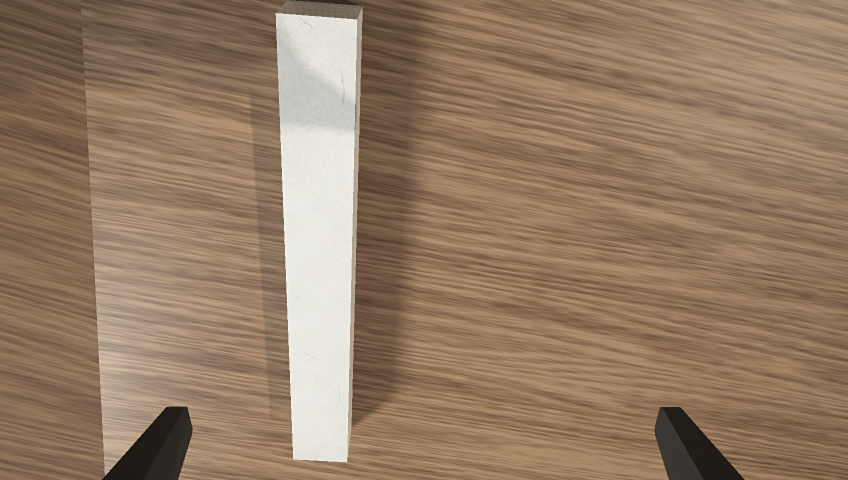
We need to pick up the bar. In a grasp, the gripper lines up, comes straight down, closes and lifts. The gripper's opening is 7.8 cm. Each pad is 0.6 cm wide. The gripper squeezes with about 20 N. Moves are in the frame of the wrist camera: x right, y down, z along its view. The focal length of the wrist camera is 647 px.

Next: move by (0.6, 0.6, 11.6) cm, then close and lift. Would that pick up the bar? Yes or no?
No

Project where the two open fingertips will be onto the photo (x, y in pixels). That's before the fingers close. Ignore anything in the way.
(327, 344) and (553, 344)
